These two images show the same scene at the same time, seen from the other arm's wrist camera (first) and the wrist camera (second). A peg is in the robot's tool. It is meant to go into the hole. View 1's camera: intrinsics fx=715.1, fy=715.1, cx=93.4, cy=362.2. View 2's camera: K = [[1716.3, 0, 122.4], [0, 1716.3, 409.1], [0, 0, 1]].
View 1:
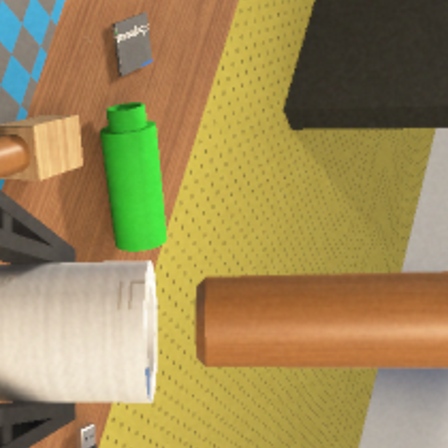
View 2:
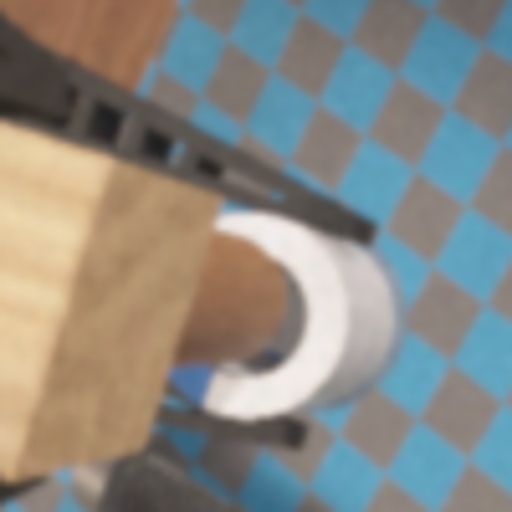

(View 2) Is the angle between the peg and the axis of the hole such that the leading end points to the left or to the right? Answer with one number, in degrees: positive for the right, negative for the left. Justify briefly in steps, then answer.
Leading end at [225, 298]
50 mm back along its center line: [93, 286]
If it were straight, that would be at [93, 286]
The difference has a component of 0.0 px to the right
At about 11.28 px/mm, that's 0.0 / 11.28 = 0.0 mm
Its back end leans asin(0.0 / 50) = 0° that way
So: 0

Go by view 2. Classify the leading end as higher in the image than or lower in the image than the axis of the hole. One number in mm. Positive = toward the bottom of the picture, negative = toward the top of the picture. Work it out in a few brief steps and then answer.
Leading end at [225, 298], hole at [245, 315]
Gap along the axis ≈ 7.5 mm
Pushed straight in, it lands at [239, 299]
Its miss has a component of 15.8 px toward the top of the picture
Scale that way ≈ 8.57 px/mm
Offset = 15.8 / 8.57 = 1.8 mm
So: -1.8
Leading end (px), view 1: [196, 322]
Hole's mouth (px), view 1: [151, 332]
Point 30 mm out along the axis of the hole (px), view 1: [338, 330]
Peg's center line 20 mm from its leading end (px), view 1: [323, 320]
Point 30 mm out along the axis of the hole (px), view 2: [182, 312]
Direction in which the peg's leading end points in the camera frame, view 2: [0.28, -0.04, 0.96]
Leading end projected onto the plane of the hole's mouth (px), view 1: [150, 322]
